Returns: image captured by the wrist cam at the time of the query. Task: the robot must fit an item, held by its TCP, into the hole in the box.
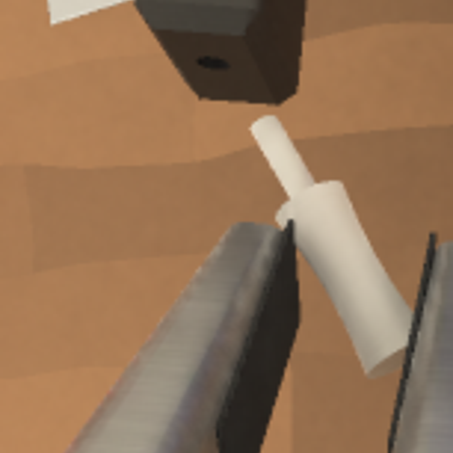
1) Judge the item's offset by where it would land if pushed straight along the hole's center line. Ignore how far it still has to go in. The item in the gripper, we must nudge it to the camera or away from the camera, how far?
Away from the camera, 3 mm.
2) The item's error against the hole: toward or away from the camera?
Toward
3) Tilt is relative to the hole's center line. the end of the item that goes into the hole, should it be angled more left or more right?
right
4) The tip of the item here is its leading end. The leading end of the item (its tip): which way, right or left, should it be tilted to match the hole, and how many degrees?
Right, 33°
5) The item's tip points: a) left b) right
a
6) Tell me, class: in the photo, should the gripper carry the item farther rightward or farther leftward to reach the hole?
It should carry it farther leftward.
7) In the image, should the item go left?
Yes
